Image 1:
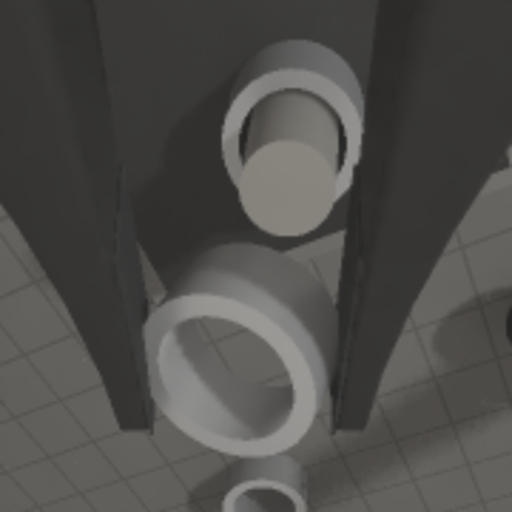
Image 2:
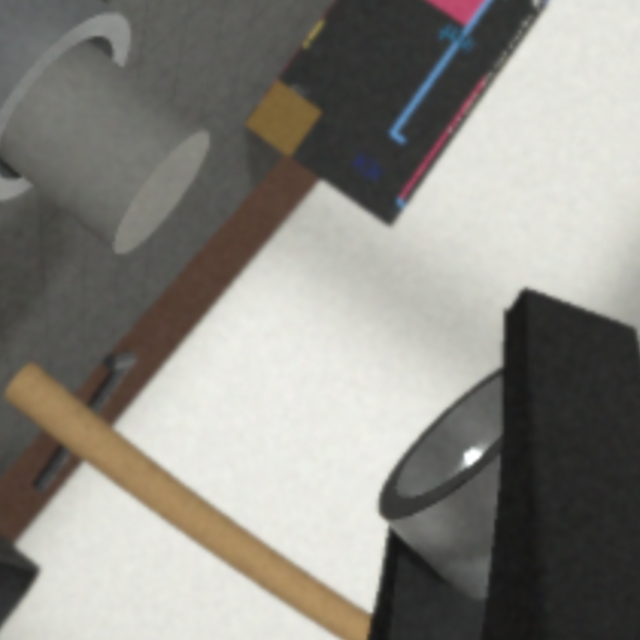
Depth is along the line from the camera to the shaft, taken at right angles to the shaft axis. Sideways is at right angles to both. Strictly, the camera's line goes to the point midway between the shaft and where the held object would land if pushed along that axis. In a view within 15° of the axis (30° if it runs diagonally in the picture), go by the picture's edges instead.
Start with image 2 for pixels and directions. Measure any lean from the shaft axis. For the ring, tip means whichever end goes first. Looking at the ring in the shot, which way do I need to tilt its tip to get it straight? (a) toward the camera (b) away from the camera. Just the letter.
b
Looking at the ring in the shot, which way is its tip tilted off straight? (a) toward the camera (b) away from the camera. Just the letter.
a
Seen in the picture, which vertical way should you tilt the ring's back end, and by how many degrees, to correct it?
Up, 12°
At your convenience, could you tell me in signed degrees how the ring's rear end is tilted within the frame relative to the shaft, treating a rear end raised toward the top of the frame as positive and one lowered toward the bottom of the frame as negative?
-12°
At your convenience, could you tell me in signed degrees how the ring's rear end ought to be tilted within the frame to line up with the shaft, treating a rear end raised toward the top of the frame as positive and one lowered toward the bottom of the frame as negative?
+12°
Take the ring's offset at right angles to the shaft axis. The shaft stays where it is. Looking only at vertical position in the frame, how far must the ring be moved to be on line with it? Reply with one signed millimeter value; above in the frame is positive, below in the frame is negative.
+2.0 mm
